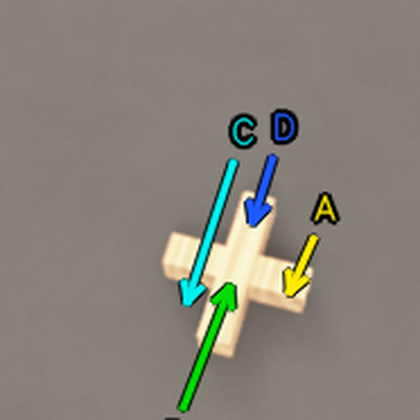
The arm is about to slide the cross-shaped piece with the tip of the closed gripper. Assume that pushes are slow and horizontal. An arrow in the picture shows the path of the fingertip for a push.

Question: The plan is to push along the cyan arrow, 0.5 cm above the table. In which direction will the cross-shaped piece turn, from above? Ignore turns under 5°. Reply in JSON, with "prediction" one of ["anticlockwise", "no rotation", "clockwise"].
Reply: {"prediction": "anticlockwise"}
